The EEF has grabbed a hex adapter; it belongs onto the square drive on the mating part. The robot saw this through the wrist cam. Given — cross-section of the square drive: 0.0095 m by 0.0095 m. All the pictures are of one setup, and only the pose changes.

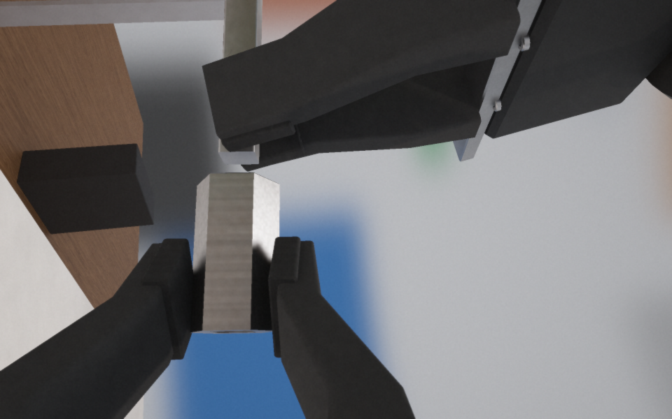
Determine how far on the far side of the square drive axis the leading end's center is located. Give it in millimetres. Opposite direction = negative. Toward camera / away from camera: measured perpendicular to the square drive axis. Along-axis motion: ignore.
0.0

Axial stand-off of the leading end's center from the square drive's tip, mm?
7.3 mm

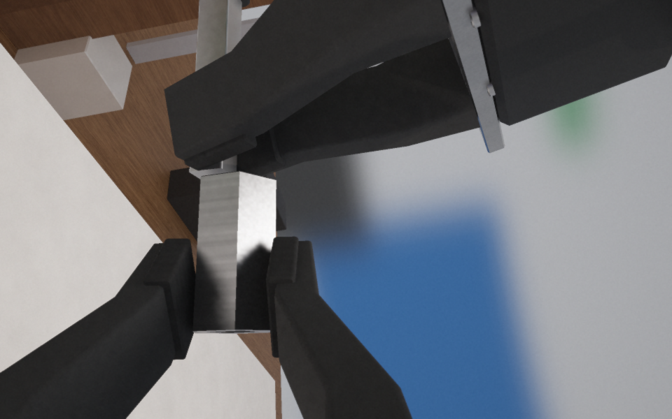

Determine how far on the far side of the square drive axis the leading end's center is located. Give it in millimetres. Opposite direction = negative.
-2.8

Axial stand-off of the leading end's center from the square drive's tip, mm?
3.0 mm

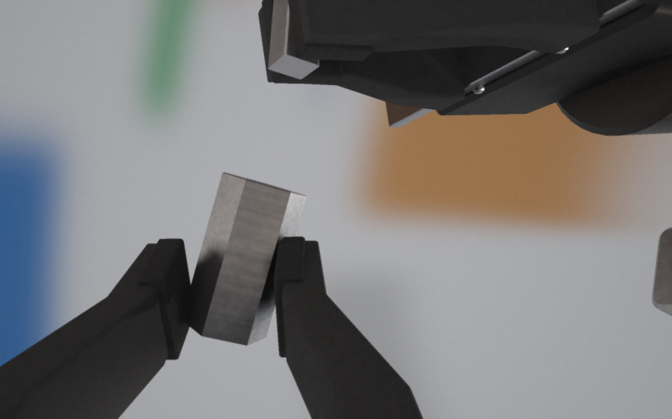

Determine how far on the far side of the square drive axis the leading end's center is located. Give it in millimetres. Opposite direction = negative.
10.3

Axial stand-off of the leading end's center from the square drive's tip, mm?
27.1 mm

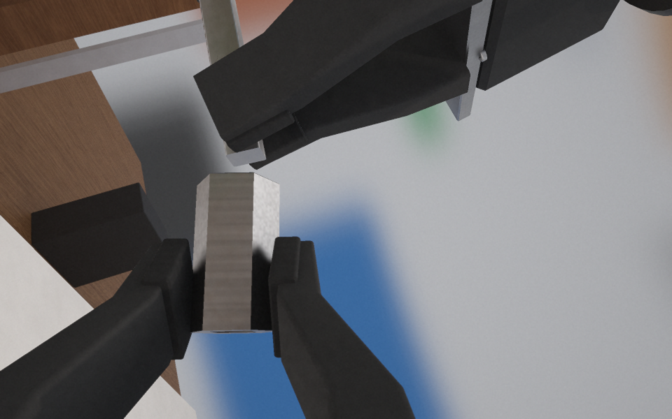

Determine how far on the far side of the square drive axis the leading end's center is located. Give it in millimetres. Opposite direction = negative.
-3.3

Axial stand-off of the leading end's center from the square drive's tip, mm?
8.5 mm

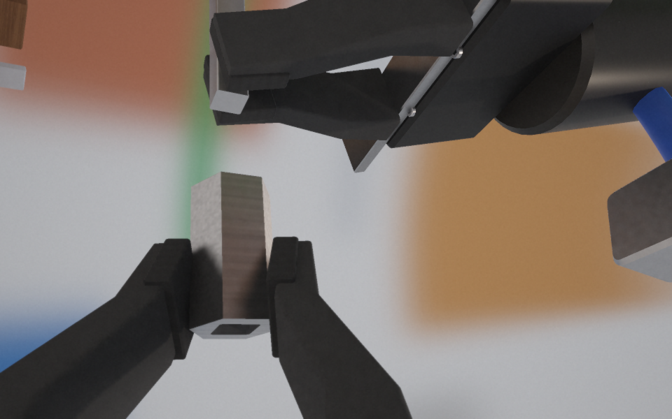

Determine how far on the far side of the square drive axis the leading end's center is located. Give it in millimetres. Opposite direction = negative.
-0.1

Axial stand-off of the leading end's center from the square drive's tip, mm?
29.7 mm

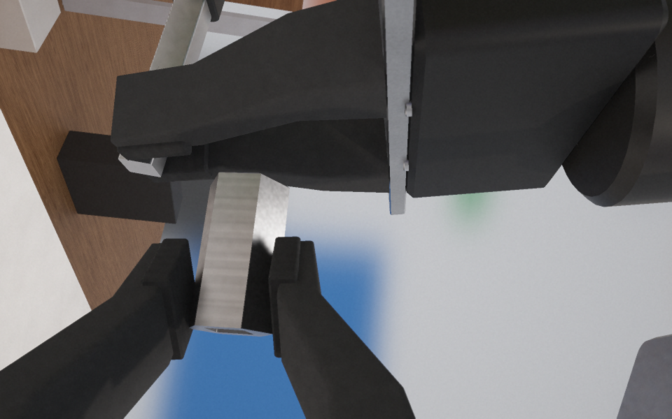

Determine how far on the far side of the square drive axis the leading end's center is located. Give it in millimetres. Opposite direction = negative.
-15.5

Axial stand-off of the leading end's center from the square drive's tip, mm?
1.3 mm

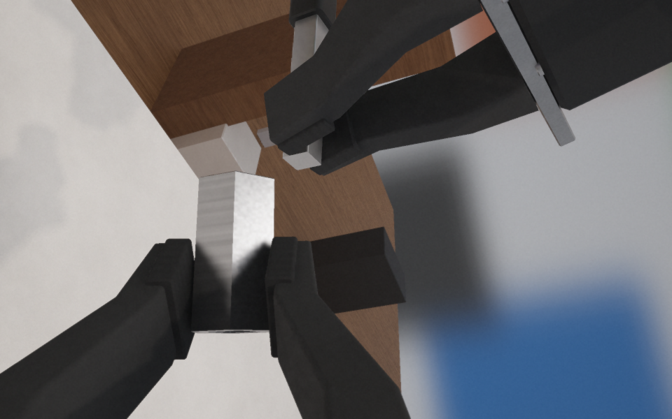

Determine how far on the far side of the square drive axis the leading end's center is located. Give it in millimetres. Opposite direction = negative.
-22.7

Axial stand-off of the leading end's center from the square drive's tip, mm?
21.2 mm

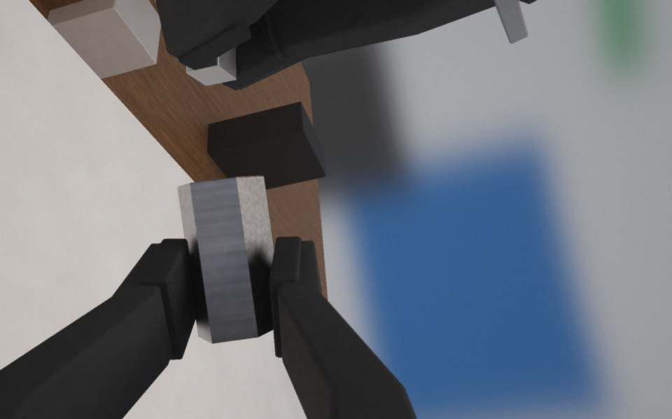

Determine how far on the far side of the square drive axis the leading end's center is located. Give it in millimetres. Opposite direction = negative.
0.7

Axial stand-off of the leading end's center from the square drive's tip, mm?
27.6 mm
